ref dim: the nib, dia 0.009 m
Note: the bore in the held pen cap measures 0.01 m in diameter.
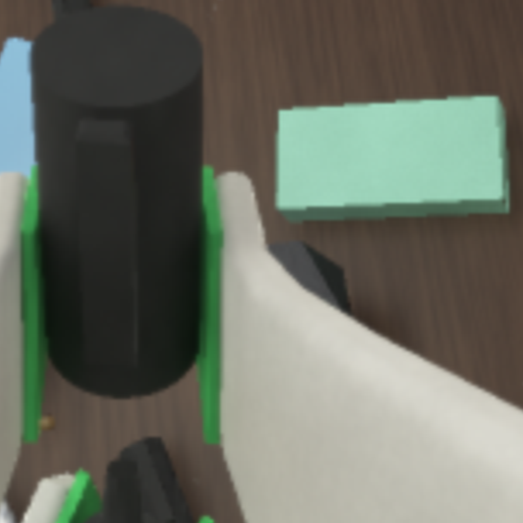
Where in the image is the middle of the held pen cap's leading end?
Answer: (123, 341)

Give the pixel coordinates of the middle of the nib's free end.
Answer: (121, 468)

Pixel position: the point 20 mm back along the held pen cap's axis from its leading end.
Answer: (118, 157)

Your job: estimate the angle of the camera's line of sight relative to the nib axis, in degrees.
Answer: 49

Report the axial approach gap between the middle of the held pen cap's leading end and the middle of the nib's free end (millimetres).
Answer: 13.5

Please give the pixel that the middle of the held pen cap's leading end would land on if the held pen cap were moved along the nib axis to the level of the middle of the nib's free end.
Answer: (123, 468)

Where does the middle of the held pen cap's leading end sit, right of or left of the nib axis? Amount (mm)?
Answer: 0.1 mm right

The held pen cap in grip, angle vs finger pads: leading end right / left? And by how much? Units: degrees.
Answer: 1 degree right

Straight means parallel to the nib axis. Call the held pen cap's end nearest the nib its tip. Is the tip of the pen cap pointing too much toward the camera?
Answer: No

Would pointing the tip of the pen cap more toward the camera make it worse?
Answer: No
